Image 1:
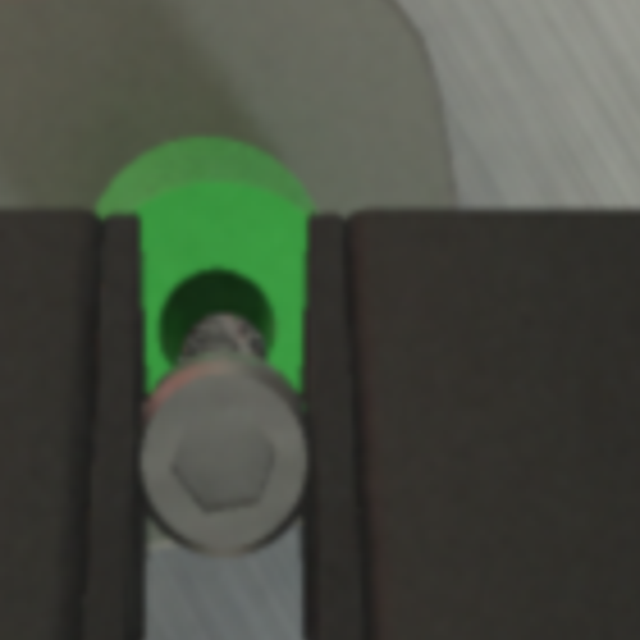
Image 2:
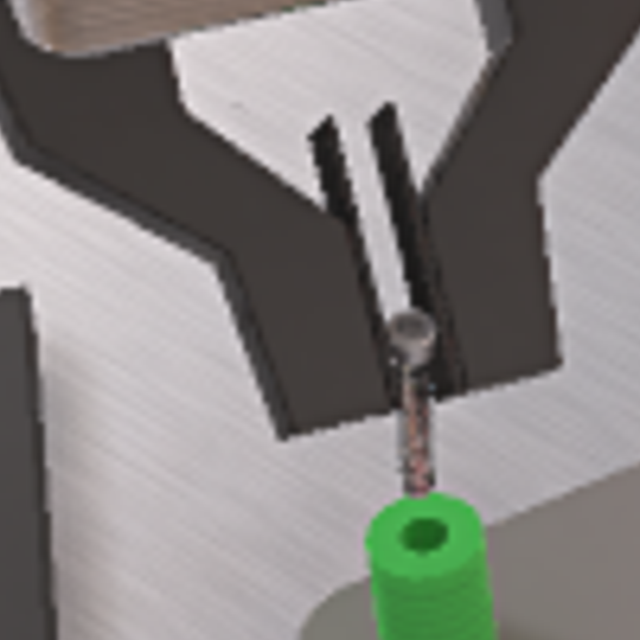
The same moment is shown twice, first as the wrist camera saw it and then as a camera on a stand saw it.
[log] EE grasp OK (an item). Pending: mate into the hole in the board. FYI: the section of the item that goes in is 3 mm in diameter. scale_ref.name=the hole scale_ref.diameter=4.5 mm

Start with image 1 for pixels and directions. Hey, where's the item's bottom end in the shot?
(224, 358)
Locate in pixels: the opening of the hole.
(216, 329)
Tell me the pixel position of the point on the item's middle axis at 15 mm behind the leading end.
(224, 418)
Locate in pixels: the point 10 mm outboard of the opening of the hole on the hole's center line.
(227, 391)
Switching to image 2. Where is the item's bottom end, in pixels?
(418, 487)
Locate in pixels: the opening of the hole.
(424, 534)
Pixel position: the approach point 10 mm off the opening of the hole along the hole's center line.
(414, 459)
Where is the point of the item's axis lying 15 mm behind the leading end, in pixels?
(413, 380)
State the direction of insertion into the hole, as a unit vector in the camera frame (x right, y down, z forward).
[-0.02, 0.78, 0.63]
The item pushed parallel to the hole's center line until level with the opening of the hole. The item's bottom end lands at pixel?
(425, 537)
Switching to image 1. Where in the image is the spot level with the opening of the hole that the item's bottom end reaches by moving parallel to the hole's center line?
(217, 319)
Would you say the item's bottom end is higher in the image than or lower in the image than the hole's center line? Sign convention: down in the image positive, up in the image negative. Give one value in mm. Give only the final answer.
0
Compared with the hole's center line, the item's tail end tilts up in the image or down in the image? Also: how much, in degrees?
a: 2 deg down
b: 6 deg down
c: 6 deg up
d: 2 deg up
c
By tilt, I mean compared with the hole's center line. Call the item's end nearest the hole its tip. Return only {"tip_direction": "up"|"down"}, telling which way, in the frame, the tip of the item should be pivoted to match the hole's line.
{"tip_direction": "up"}
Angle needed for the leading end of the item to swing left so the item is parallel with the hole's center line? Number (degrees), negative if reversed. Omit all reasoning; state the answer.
2
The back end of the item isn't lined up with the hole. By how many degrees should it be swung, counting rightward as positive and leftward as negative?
+2°
